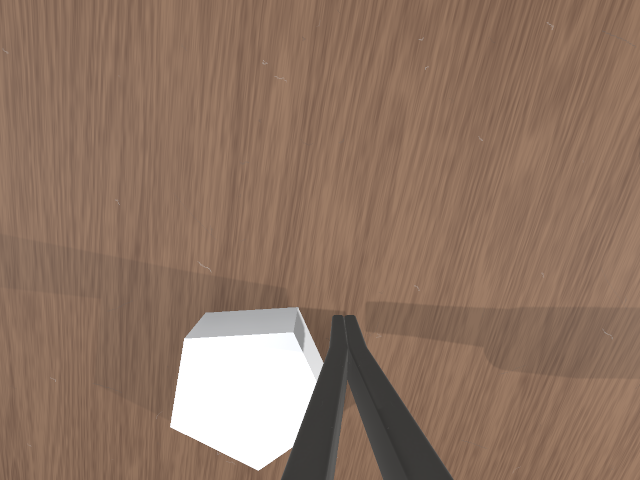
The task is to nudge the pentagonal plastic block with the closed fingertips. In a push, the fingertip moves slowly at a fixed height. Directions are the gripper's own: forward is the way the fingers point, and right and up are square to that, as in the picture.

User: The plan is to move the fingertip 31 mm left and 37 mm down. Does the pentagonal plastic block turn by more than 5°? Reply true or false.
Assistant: true
